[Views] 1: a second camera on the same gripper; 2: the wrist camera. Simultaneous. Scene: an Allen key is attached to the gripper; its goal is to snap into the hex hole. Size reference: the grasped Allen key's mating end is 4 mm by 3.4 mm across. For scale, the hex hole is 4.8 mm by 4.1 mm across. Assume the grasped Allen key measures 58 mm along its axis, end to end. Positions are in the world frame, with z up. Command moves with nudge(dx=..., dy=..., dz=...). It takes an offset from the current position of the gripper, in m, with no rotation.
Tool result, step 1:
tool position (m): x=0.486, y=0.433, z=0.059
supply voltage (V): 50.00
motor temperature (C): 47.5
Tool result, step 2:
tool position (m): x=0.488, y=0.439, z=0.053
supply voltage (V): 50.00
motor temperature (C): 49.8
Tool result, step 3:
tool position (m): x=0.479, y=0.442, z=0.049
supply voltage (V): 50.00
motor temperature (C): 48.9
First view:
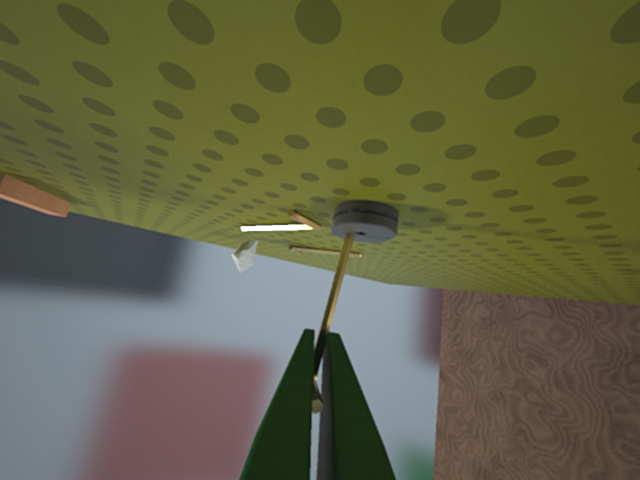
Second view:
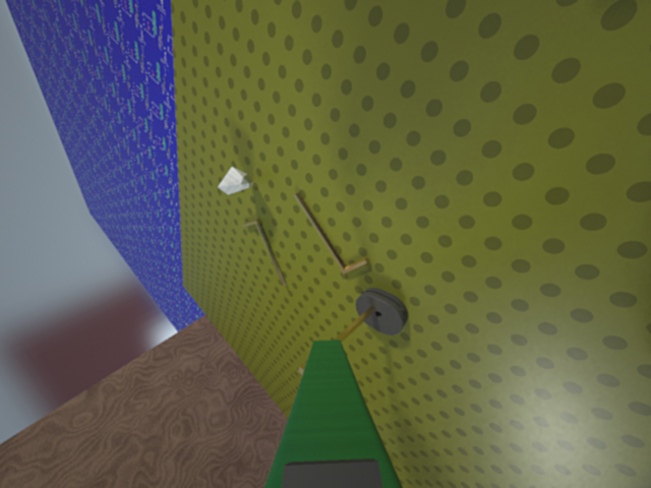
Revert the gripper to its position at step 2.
nudge(dx=0.009, dy=-0.003, dz=0.004)
